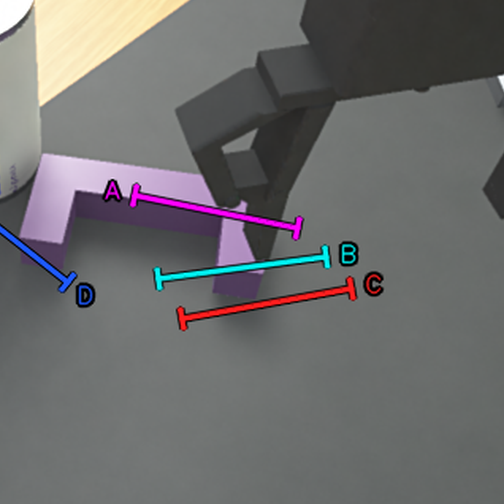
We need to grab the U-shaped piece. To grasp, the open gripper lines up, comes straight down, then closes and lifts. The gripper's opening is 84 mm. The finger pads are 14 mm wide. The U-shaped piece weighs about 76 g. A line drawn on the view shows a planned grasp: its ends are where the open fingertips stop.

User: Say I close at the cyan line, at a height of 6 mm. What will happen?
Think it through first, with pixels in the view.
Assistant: Open fingertips: [158, 278] and [326, 256]
Way in: clear.
The fingers overlap it by 16 mm from their tips.
Width at the pads: 26 mm
Once gripped, the pads press on it head-on.
Weight: about 76 g
Center of mass: [147, 213], 53 mm horizontally from the middle of where it's gripped
The pads can hold that.
Answer: It's held firmly, and lifts cleanly.
